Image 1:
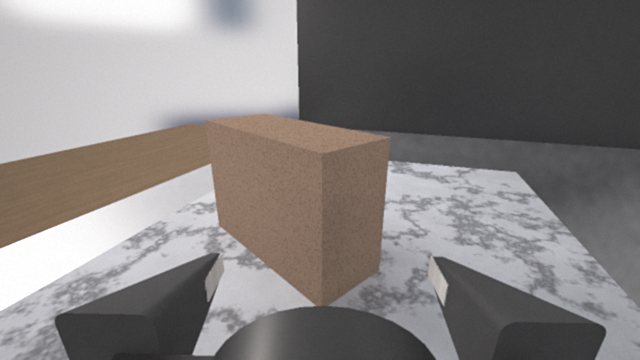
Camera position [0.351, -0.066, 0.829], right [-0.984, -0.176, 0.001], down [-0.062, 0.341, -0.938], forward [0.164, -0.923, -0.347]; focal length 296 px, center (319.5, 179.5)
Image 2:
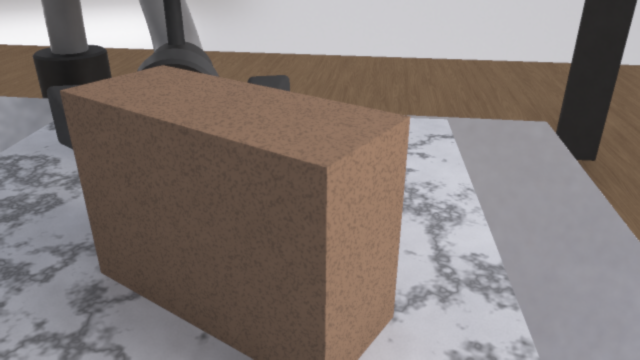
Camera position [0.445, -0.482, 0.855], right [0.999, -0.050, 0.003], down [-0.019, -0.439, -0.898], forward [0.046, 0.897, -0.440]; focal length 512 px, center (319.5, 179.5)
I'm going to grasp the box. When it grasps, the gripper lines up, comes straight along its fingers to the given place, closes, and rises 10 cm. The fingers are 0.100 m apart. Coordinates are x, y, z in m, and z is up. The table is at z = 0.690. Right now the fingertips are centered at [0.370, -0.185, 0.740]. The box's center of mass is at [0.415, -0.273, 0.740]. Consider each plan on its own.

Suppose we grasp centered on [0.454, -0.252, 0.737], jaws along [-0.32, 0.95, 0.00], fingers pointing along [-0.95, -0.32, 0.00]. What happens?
A finger hits the box on the way in.

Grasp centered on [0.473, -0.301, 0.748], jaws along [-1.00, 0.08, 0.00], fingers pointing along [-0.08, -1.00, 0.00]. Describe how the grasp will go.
A finger hits the box on the way in.

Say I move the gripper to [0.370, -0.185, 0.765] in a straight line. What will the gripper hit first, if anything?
Nothing
